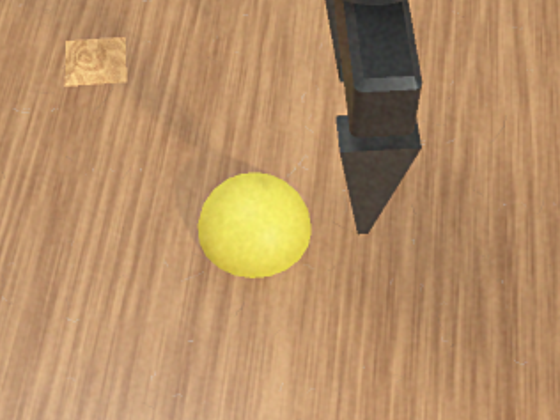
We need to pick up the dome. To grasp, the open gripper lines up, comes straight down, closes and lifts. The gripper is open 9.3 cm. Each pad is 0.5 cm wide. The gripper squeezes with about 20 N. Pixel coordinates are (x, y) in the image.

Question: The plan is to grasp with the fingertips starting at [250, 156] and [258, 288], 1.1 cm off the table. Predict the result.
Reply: It's held firmly, and lifts cleanly.
